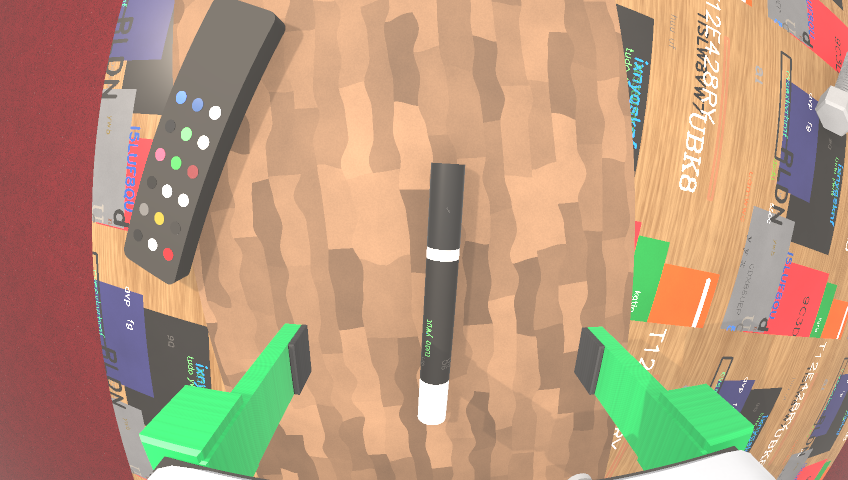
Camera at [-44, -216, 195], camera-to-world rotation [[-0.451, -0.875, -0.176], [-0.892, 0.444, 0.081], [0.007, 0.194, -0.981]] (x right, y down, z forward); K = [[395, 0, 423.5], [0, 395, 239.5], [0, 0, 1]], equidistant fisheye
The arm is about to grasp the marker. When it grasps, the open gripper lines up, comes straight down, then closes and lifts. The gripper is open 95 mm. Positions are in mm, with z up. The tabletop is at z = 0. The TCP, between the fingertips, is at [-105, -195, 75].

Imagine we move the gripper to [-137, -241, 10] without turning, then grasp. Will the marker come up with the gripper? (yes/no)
no
